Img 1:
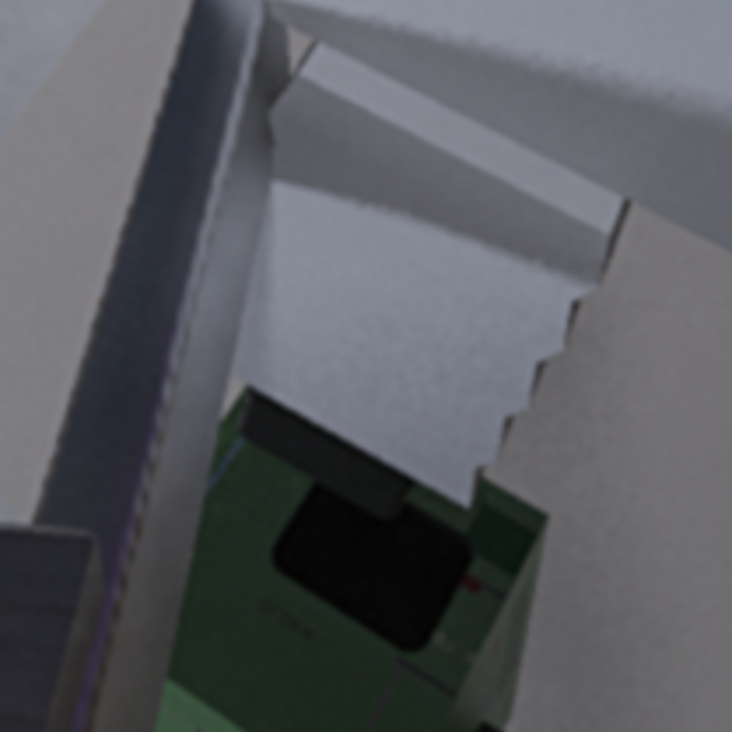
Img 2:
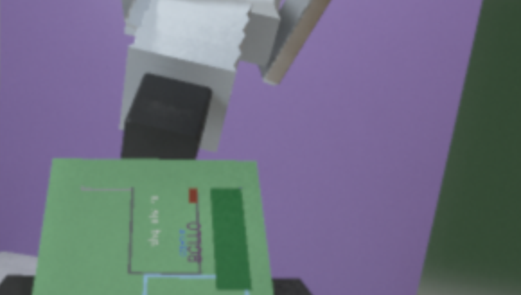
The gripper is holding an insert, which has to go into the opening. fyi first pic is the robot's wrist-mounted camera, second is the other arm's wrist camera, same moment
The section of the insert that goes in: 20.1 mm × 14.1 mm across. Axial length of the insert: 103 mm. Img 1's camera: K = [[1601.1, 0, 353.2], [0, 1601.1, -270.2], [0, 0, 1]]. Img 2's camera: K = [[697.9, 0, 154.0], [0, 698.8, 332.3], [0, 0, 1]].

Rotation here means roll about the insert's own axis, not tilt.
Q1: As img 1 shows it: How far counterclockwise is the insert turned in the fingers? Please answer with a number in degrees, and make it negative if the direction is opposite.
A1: -18
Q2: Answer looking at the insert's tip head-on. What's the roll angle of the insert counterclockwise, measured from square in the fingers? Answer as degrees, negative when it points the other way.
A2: 18
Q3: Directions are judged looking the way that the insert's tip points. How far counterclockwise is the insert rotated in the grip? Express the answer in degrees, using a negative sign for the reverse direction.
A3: -18
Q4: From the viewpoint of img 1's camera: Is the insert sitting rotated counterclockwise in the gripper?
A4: no
